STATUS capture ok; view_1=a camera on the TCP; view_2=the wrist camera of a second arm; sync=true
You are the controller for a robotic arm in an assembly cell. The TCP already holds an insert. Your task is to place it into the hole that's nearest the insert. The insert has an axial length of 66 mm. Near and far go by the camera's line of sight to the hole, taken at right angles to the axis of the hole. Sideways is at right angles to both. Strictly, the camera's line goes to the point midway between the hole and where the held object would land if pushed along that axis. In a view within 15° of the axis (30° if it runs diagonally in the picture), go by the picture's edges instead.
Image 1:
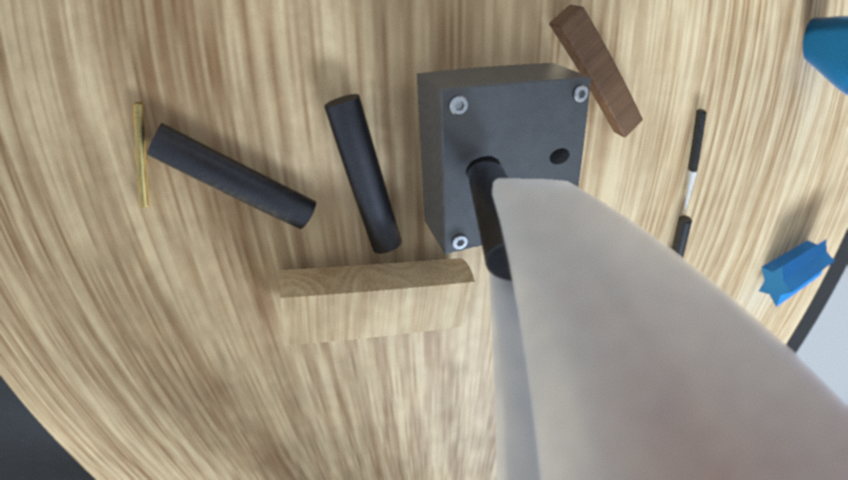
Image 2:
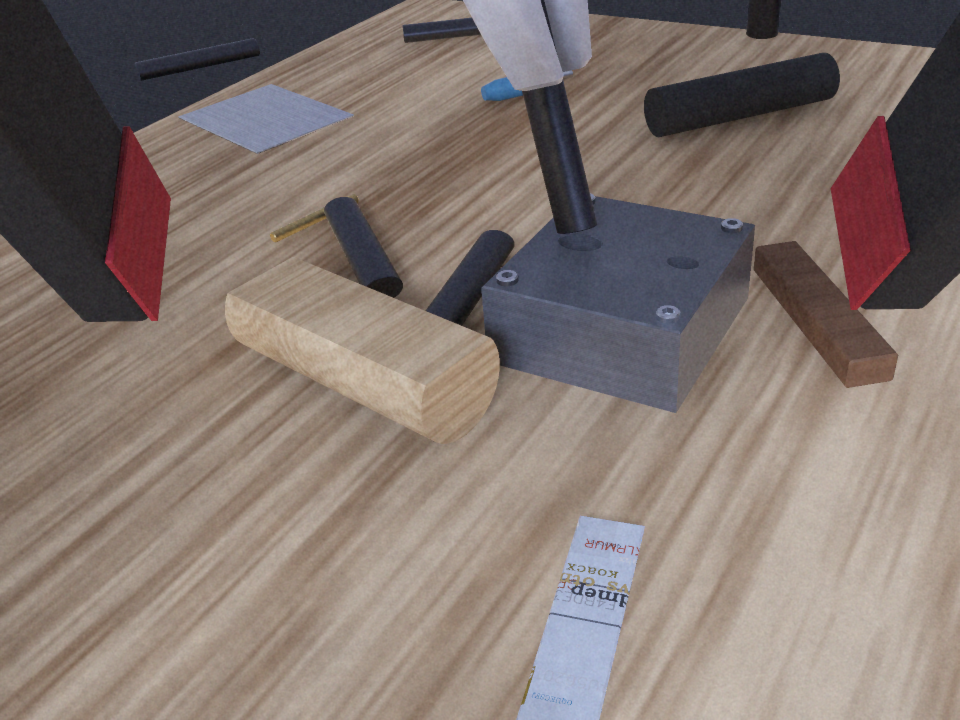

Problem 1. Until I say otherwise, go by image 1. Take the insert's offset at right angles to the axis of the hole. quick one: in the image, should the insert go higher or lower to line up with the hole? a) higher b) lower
a

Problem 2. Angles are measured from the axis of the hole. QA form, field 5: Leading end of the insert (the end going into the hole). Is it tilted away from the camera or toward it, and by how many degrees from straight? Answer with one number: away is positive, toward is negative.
20.5°
